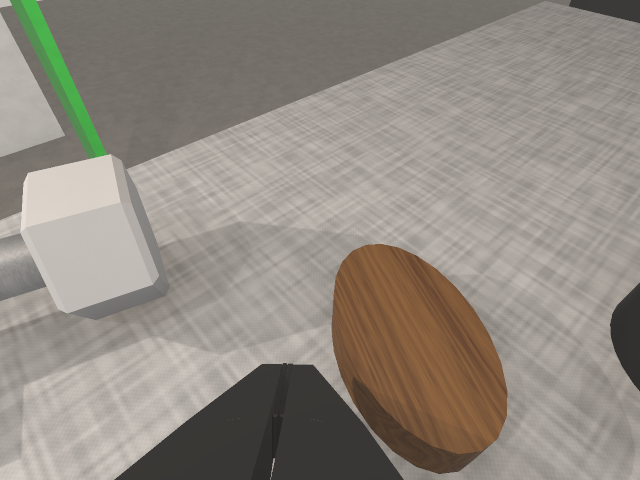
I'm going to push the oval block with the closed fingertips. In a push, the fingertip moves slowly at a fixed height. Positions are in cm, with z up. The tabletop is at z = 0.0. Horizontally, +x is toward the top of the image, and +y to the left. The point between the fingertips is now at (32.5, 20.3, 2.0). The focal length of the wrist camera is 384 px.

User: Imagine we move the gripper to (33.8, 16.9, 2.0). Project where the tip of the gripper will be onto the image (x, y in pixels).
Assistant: (379, 346)

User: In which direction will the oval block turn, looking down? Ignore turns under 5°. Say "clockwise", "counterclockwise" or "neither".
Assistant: neither

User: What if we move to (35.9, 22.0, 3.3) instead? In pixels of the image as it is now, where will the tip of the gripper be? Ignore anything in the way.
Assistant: (245, 278)
